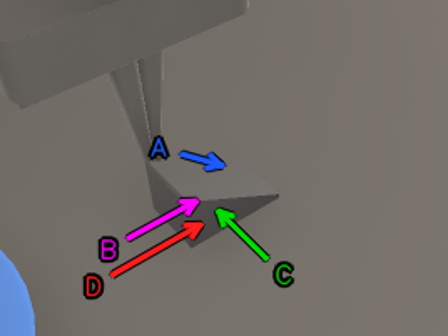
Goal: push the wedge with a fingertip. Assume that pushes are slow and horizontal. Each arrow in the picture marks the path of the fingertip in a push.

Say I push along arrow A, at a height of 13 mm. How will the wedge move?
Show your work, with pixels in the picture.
The push goes from (182, 154) to (221, 165).
In the picture, it goes mostly right.
The center of mass is at (202, 194).
The push's line passes above the center of mass.
Pushing right, above the center of mass, turns it clockwise.
Answer: It slides, and turns clockwise by about 20° (seen from above).
